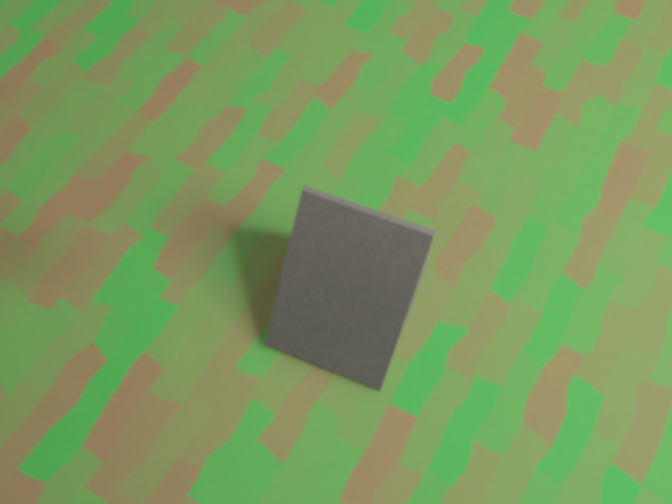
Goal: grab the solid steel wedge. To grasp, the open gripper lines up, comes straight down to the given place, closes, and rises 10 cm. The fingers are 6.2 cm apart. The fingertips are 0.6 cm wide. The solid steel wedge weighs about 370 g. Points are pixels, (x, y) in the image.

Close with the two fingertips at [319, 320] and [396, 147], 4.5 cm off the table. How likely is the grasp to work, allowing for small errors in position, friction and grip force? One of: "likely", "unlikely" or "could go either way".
unlikely
